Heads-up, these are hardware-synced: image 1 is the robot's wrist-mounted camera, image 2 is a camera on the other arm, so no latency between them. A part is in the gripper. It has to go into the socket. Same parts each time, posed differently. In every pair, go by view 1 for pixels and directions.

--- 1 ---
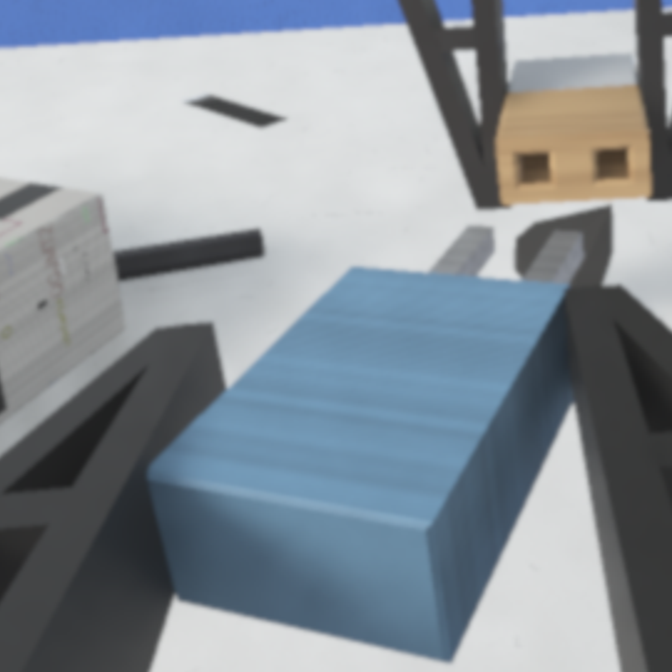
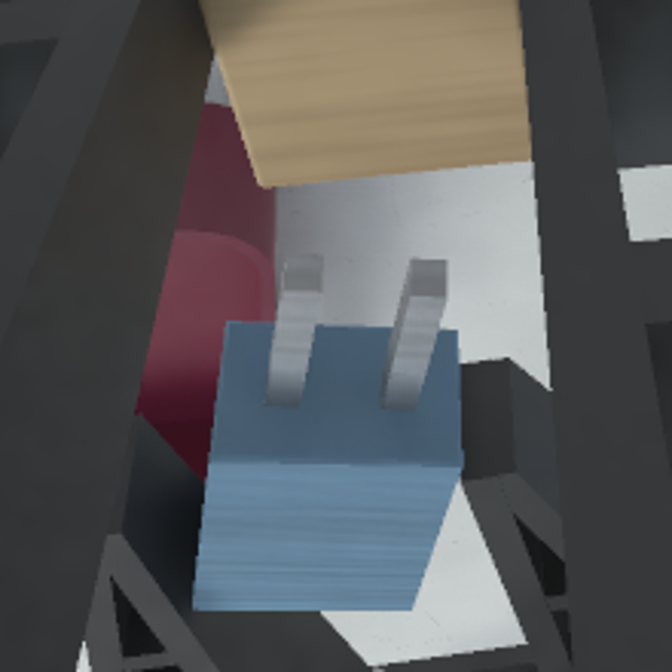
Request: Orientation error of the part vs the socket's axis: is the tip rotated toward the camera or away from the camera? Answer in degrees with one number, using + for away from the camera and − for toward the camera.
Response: -2

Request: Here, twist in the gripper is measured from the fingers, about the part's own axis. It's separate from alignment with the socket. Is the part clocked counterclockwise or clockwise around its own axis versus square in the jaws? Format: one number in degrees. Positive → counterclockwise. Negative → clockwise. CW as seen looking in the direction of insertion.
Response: 0

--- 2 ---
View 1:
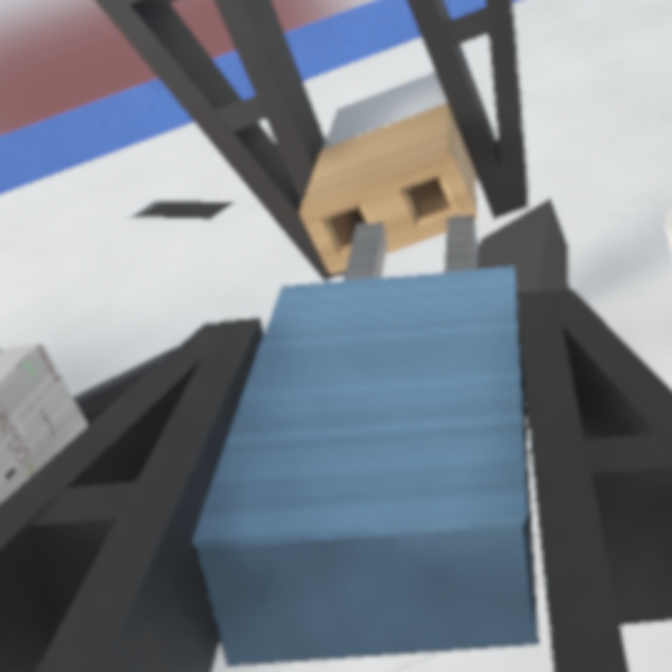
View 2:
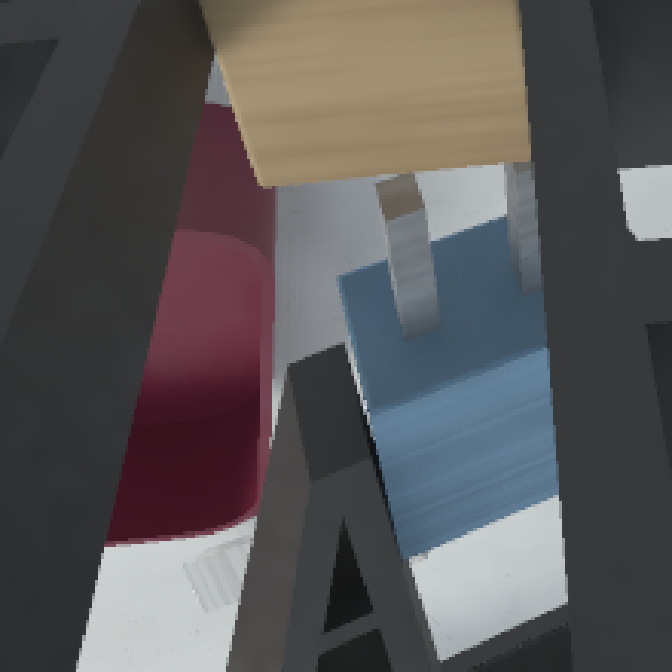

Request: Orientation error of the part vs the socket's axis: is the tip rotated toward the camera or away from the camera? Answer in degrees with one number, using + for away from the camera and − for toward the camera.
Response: -3

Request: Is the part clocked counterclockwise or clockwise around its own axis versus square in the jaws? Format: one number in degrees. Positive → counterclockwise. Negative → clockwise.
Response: 0

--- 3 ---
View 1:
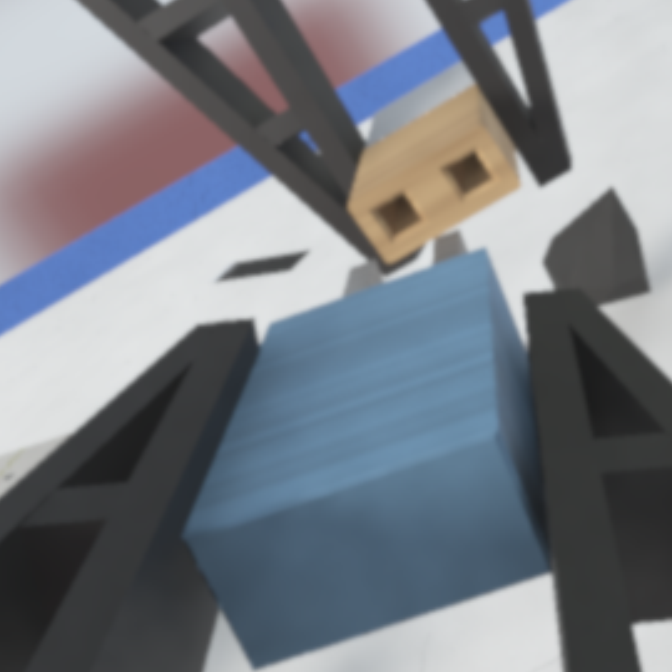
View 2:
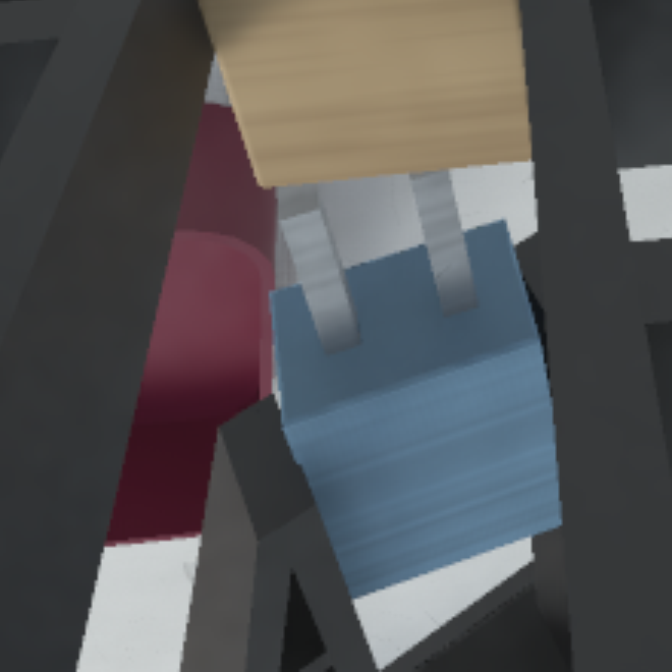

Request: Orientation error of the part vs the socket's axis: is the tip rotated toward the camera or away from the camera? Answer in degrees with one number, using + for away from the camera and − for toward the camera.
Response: 3

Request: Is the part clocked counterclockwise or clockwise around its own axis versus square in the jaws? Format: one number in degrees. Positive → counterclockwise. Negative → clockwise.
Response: 15
